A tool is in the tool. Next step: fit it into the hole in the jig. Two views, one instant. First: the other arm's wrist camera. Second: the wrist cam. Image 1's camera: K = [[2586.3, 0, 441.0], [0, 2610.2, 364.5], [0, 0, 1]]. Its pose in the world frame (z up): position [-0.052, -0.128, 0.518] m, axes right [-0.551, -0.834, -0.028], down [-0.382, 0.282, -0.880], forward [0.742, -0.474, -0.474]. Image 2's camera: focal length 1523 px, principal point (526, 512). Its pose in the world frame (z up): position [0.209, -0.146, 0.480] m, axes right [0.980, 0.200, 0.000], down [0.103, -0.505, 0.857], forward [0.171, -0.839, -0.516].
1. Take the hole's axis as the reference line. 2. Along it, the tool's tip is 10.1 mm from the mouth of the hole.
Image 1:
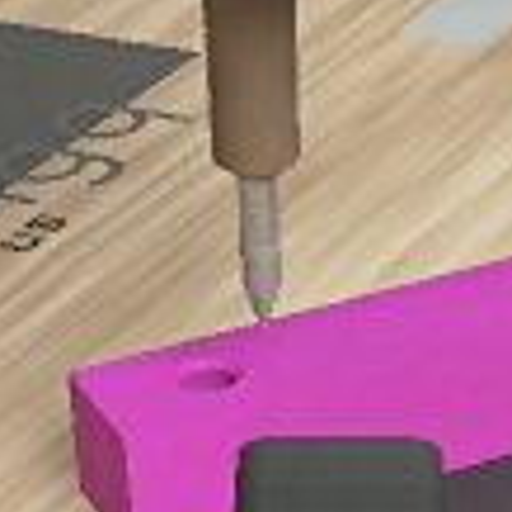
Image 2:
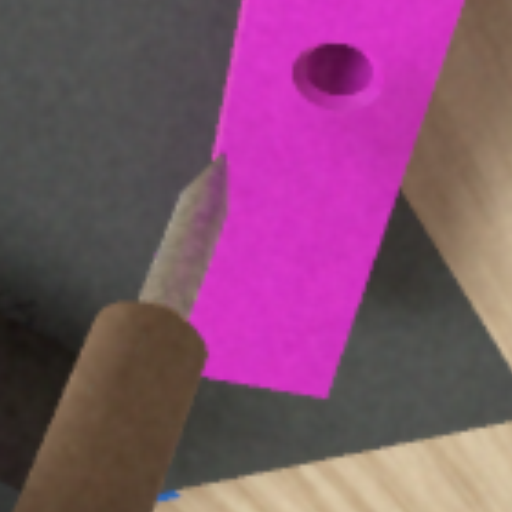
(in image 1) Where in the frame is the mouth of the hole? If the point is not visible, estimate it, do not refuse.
(207, 374)
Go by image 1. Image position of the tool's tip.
(264, 327)
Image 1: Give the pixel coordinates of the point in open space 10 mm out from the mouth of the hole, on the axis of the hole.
(201, 304)
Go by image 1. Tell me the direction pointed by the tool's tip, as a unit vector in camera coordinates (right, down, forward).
[0.00, 0.79, 0.61]
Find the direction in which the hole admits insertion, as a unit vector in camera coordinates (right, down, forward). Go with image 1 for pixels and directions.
[0.03, 0.88, 0.47]
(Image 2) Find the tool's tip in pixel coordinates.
(223, 155)
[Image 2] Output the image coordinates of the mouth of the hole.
(337, 77)
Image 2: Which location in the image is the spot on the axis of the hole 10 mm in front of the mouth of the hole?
(331, 147)
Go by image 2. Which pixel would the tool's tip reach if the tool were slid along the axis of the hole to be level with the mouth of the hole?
(233, 84)
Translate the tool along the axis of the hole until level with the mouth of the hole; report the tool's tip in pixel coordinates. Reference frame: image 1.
(269, 399)
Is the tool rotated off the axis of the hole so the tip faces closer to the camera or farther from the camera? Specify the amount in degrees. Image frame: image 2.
3.5° farther
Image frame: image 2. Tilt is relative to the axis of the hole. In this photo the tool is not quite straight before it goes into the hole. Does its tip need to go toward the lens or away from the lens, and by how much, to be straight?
Toward the lens, 3.5°
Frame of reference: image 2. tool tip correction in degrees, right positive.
-9.0
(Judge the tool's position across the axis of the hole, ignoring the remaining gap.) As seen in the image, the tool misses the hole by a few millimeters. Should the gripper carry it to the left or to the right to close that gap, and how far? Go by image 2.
To the right, 10.6 mm
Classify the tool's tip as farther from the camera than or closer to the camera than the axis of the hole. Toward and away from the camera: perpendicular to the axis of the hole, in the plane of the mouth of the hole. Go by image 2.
Farther
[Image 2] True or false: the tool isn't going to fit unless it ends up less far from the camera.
True
